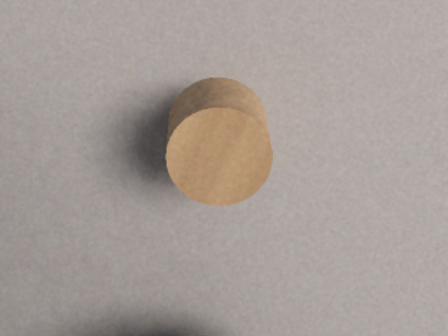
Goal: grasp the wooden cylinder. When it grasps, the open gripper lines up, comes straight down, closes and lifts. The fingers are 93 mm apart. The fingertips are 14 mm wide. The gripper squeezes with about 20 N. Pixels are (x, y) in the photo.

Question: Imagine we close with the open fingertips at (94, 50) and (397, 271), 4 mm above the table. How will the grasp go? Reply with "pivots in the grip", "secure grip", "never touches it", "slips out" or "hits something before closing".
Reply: secure grip
